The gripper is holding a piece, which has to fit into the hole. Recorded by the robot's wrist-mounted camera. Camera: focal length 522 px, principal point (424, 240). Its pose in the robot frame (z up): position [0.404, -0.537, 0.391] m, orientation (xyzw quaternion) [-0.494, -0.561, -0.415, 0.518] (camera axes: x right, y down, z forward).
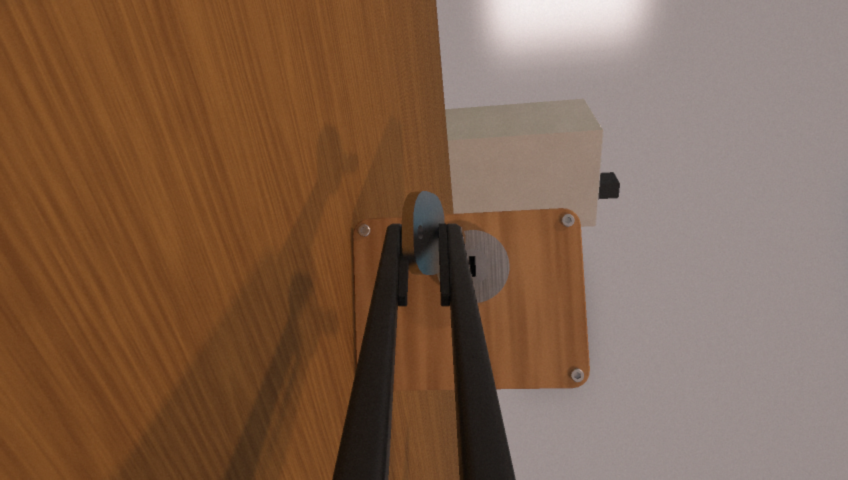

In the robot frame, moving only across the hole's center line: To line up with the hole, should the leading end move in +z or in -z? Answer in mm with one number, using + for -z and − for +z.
-2
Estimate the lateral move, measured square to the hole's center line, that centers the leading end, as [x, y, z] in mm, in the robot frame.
[8.9, 0.8, 2.3]
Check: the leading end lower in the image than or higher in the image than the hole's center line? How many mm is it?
9 mm higher
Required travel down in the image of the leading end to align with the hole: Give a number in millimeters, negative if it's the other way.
9
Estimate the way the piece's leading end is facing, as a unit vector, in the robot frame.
[-0.10, 0.95, 0.28]
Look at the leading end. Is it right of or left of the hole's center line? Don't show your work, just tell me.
Left
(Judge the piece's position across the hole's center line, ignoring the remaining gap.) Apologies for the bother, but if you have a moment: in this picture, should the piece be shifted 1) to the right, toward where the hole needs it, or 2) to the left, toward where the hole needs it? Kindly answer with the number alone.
1
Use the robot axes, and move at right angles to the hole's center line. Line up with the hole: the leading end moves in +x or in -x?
+x
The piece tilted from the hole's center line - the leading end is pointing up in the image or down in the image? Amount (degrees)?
1 degree up
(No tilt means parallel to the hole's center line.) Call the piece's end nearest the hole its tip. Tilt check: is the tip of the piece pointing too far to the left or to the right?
right
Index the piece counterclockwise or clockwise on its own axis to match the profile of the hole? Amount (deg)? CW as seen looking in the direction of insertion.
2 degrees counterclockwise
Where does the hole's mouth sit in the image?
(472, 266)
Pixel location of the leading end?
(462, 239)
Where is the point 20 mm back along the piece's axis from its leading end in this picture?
(441, 236)
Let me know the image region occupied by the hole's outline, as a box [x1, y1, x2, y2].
[468, 255, 476, 276]
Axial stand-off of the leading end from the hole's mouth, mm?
Hard to tell from nearly end-on: probably 28 to 51 mm. A look from the side would help.
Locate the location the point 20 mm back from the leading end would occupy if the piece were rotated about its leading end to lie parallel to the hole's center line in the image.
(459, 234)
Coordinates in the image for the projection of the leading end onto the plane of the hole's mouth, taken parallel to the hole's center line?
(465, 245)
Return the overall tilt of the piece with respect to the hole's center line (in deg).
16
